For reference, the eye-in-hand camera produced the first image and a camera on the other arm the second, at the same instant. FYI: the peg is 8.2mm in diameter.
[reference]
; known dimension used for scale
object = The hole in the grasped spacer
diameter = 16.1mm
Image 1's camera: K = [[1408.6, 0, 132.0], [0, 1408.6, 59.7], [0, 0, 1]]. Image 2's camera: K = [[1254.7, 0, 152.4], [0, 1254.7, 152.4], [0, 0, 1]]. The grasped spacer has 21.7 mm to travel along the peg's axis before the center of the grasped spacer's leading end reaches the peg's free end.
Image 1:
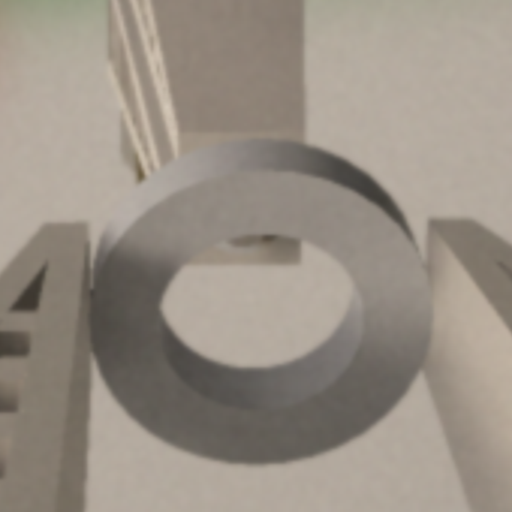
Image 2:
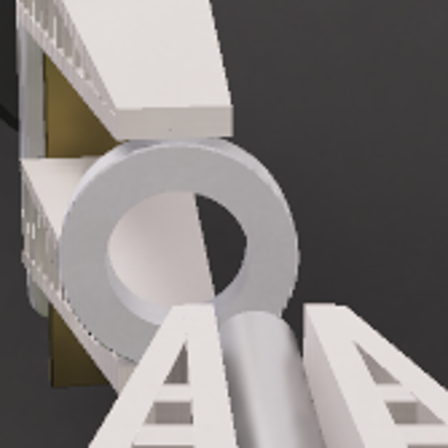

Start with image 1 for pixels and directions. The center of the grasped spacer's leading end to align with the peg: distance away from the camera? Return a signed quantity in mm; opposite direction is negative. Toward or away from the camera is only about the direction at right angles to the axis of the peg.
7
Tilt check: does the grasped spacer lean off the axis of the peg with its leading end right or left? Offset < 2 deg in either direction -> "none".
none
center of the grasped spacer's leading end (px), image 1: (255, 285)
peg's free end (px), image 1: (242, 227)
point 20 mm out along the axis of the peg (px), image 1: (259, 342)
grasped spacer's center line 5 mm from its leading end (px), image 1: (259, 318)
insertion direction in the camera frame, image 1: [0.00, -0.38, 0.93]
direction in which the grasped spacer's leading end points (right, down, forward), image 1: [0.01, -0.38, 0.93]
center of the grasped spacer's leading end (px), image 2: (178, 260)
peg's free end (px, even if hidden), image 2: (252, 344)
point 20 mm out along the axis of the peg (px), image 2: (239, 271)
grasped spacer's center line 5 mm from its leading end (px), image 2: (177, 245)
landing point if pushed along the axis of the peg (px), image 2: (182, 338)
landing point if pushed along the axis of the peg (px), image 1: (237, 166)
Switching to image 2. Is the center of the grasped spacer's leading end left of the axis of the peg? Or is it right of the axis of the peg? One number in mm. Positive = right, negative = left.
-7
